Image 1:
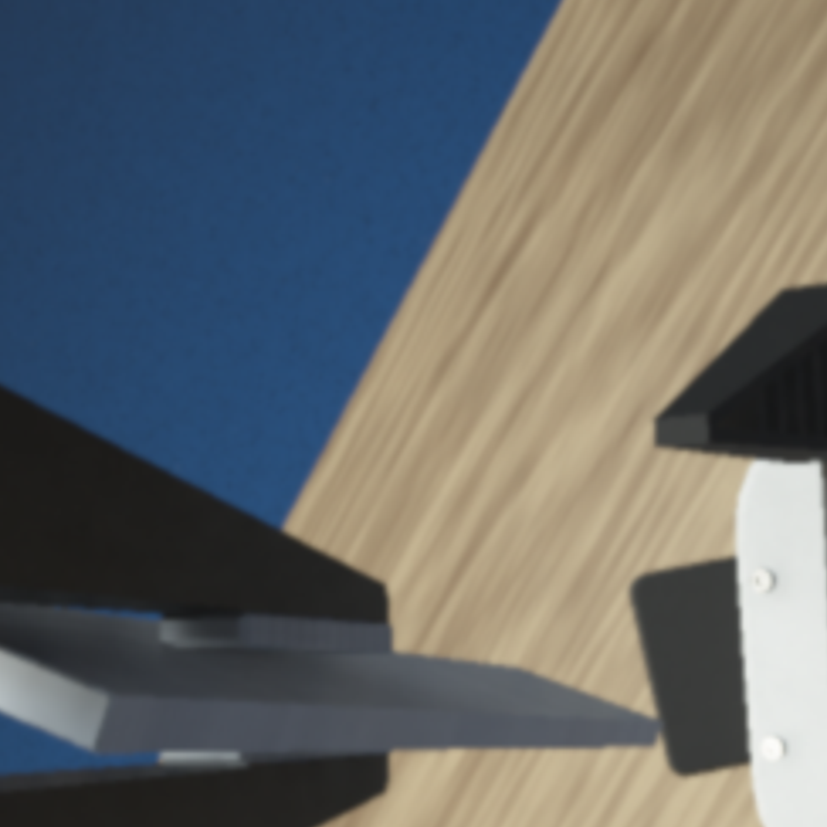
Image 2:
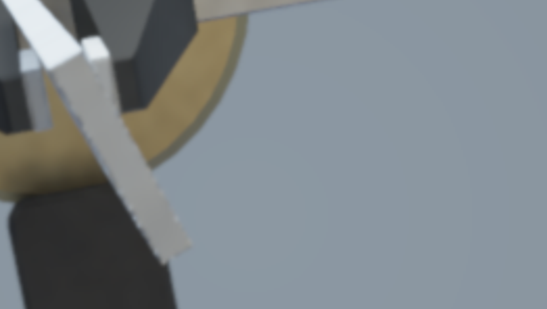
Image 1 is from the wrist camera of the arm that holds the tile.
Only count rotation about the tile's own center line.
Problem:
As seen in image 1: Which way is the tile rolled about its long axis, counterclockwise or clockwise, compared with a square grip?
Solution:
Clockwise
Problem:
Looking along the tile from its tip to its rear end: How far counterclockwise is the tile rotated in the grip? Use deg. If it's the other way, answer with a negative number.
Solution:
19
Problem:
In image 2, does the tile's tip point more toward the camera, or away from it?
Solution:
Toward
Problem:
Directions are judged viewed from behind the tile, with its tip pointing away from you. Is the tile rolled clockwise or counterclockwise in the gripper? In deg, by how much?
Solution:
Clockwise, 19°
